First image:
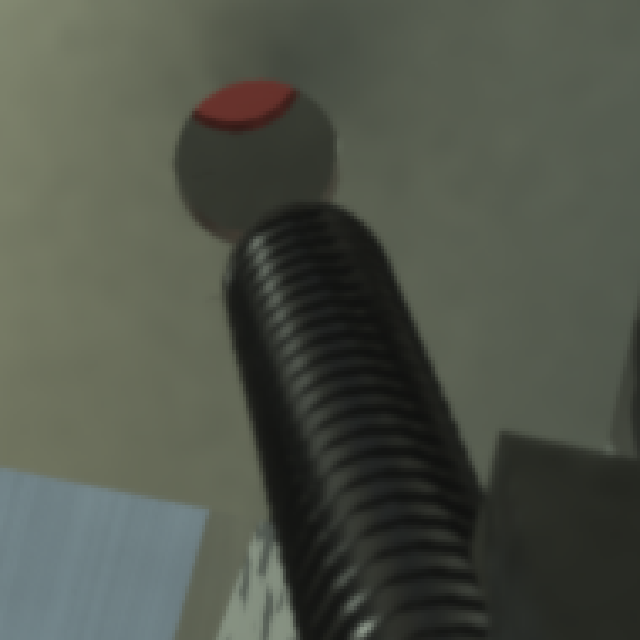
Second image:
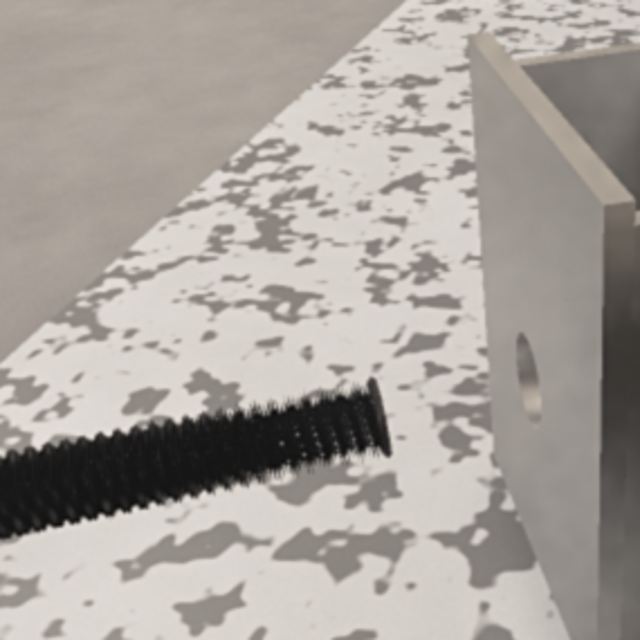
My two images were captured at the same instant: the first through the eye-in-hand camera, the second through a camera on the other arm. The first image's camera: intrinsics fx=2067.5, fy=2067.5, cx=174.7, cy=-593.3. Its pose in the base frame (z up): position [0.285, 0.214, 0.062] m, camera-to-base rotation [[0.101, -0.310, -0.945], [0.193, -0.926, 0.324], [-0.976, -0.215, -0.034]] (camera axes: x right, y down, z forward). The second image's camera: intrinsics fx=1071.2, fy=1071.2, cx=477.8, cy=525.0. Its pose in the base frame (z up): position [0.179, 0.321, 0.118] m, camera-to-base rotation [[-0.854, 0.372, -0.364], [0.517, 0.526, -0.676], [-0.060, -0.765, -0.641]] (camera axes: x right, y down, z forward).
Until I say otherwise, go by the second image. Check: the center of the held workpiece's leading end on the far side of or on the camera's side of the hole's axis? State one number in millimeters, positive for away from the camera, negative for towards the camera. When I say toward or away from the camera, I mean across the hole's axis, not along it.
1.2
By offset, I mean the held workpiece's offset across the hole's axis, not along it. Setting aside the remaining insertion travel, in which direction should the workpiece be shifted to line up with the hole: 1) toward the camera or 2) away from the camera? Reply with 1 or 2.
1
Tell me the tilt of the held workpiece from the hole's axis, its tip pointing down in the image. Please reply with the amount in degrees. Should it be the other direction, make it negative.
-2
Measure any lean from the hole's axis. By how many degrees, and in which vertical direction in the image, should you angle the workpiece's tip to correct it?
2° down
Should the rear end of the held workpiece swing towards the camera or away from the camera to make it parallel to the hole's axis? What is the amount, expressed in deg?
1° towards
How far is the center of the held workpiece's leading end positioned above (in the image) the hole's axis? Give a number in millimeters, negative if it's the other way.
-1.5
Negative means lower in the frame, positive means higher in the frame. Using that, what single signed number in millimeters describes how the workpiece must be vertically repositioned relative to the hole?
+1.5 mm
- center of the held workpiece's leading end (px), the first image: (305,279)
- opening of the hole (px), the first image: (257,164)
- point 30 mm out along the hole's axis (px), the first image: (292,328)
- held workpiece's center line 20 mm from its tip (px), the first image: (349,419)
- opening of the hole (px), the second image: (528,380)
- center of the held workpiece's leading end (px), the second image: (384,416)
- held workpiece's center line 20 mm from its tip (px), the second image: (241,446)
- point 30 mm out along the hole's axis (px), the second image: (316,417)
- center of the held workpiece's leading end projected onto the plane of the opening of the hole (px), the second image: (528,391)
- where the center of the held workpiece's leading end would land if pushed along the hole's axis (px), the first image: (280,171)
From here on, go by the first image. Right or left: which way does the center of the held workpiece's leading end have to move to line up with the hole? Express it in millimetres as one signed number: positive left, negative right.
1.6
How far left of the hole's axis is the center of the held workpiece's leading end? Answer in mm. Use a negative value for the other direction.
-1.6
